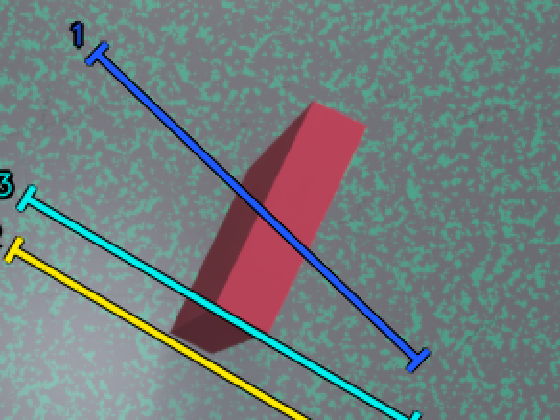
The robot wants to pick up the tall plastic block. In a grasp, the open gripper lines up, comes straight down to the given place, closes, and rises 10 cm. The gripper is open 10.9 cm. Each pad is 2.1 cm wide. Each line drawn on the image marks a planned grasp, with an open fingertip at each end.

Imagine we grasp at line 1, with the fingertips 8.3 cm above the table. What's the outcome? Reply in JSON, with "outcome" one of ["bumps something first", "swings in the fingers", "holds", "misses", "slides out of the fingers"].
{"outcome": "holds"}
